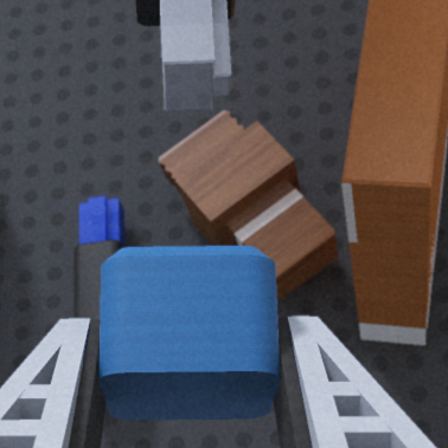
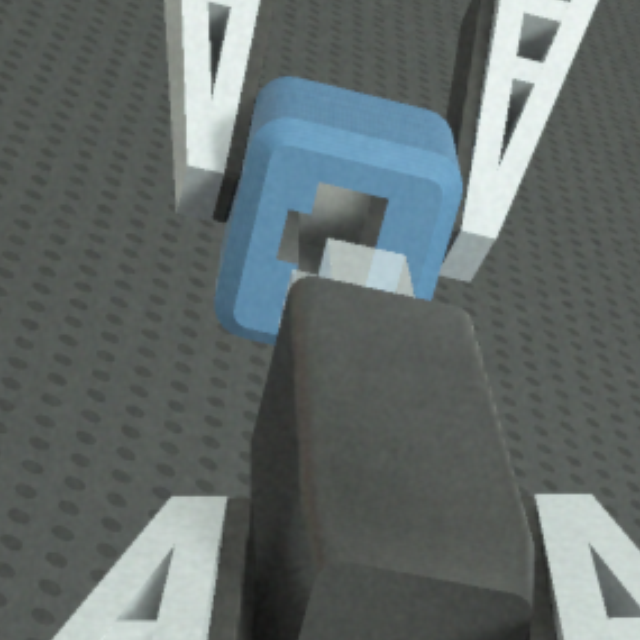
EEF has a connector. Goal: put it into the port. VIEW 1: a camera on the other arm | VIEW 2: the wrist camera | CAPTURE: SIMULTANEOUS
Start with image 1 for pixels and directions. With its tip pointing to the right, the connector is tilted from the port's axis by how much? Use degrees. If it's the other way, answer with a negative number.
2

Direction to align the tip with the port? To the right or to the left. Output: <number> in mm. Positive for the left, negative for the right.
0.3

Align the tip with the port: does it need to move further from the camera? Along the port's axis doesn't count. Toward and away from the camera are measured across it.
Yes

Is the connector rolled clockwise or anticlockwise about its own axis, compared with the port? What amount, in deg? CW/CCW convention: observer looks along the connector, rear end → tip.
0°
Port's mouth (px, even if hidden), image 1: [188, 273]
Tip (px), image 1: [188, 87]
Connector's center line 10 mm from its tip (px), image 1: [185, 22]
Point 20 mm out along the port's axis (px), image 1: [186, 134]
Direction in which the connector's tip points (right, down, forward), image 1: [0.04, 0.95, -0.30]
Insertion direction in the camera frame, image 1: [0.01, 0.95, -0.31]
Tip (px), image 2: [349, 309]
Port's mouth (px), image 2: [339, 247]
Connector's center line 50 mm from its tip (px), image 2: [391, 631]
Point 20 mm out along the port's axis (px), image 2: [341, 330]
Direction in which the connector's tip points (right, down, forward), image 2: [-0.06, -0.48, 0.87]
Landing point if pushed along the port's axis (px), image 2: [345, 209]
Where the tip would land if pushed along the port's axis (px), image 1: [190, 261]

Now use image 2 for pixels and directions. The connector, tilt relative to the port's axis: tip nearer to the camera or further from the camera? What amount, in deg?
0°

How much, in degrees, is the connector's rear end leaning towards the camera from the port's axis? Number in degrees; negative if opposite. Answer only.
0
